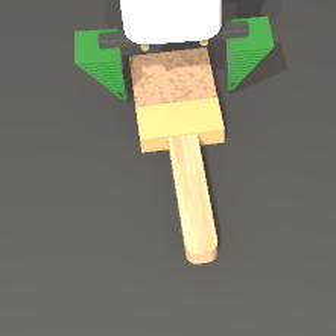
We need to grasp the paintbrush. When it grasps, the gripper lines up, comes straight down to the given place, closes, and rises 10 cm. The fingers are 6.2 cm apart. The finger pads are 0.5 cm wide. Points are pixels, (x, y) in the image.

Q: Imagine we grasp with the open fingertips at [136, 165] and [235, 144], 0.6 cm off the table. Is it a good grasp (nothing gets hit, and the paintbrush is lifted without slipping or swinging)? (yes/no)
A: yes
